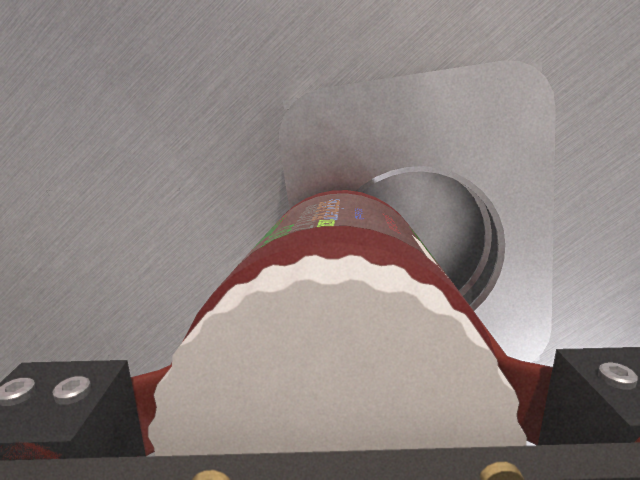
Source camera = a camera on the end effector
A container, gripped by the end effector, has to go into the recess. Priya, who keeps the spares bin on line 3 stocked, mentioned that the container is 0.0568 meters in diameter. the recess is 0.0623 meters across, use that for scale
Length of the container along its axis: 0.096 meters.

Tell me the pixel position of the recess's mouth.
(414, 255)
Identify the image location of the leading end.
(341, 267)
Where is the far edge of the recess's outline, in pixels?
(431, 327)
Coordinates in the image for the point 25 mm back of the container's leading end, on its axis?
(340, 290)
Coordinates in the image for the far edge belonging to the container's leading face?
(359, 332)
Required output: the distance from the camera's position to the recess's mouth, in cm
16.2 cm
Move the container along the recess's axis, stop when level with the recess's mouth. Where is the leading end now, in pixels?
(341, 261)
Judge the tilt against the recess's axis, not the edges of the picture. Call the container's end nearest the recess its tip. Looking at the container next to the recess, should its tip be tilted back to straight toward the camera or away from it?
Its tip should be tilted back toward the camera.
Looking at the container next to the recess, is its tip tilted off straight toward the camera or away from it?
Its tip is tilted off away from the camera.
